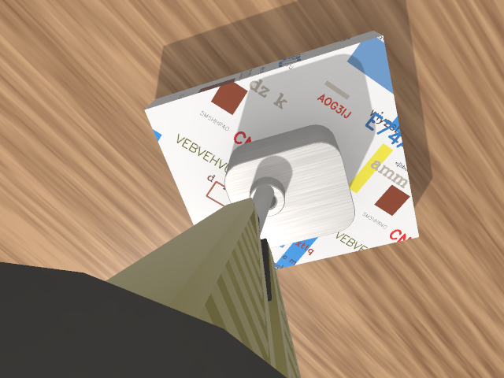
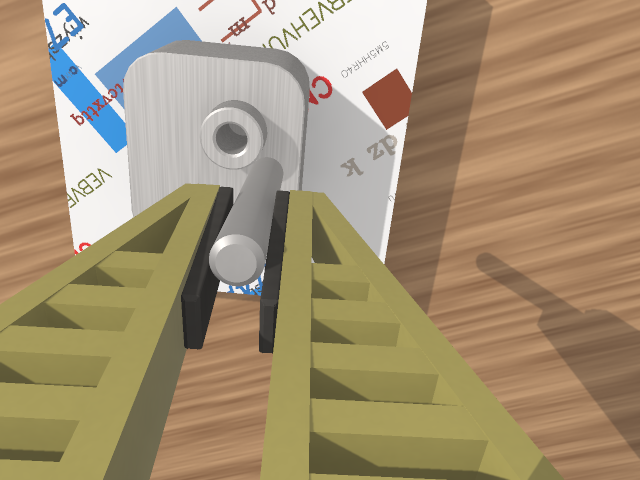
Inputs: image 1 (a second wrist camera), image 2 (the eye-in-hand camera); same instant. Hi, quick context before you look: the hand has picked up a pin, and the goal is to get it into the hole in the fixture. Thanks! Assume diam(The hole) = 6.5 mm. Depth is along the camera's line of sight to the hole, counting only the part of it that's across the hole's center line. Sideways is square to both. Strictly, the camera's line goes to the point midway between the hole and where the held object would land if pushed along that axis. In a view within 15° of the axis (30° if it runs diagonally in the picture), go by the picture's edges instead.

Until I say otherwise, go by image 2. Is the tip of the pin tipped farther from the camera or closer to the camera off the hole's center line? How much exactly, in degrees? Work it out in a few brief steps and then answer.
If it were straight, the pin would be seen about 21° from end-on
It's seen about 13° from end-on
Its rear end leans 21 - 13 = 8° closer to the camera, so its tip points farther from the camera
Answer: 8° farther
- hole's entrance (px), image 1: (267, 201)
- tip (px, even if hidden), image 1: (265, 191)
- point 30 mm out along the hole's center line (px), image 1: (265, 247)
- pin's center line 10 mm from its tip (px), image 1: (260, 205)
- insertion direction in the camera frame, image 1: [0.05, -0.44, 0.90]
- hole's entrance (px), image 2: (231, 139)
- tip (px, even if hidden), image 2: (267, 172)
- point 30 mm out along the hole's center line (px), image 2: (196, 195)
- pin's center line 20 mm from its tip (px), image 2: (258, 199)
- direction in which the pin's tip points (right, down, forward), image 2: [-0.02, -0.32, 0.95]
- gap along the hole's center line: 10.4 mm
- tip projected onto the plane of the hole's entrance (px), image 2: (273, 155)
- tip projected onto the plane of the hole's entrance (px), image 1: (266, 178)

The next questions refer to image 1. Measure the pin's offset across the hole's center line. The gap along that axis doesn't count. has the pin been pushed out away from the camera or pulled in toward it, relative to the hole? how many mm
pulled in toward the camera, 9.1 mm

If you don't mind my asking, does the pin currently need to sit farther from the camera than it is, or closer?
farther
